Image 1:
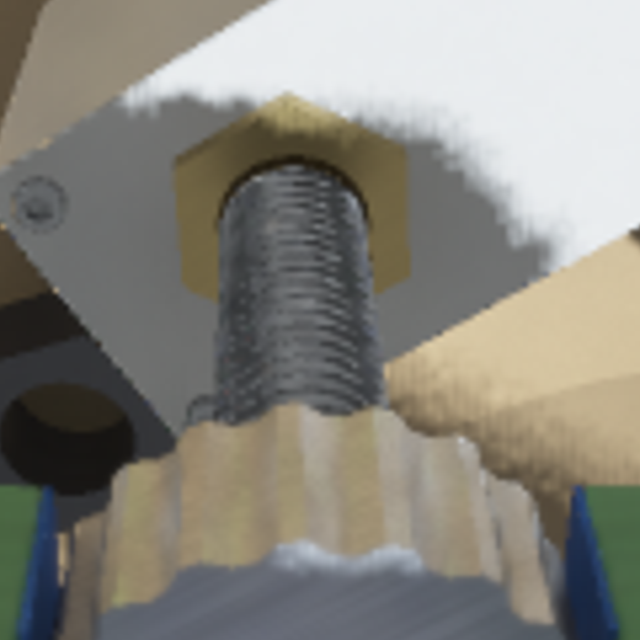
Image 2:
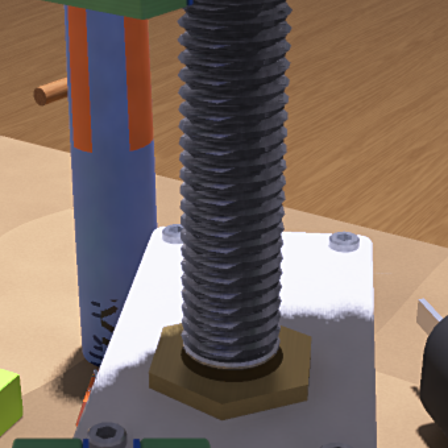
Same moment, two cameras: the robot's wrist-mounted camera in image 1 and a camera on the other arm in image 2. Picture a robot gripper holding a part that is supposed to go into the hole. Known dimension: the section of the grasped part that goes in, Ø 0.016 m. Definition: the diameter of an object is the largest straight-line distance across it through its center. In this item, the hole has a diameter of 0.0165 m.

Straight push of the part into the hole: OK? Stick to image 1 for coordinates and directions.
Yes. It's lined up and straight, so guide it straight in.
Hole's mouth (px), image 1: (293, 224)
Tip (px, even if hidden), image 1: (293, 229)
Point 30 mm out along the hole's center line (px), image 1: (298, 376)
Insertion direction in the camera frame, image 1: [0.00, -0.46, 0.89]
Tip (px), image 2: (230, 345)
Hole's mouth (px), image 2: (231, 354)
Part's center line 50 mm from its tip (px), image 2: (234, 42)
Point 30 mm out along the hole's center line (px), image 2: (233, 183)
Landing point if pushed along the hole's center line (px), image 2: (230, 353)
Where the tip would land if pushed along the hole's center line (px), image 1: (292, 223)
